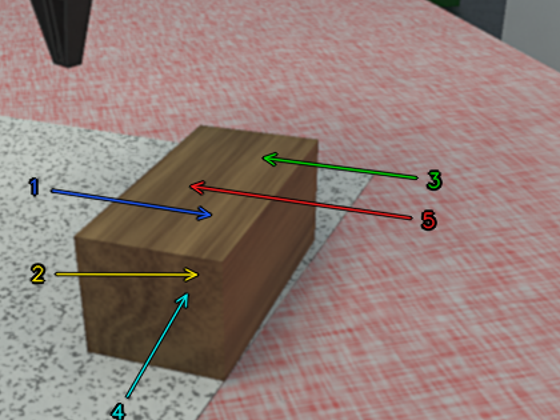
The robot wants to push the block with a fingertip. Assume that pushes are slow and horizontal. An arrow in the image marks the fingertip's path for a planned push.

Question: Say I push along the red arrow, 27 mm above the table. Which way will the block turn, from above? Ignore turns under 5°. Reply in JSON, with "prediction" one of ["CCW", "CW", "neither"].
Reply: {"prediction": "CCW"}
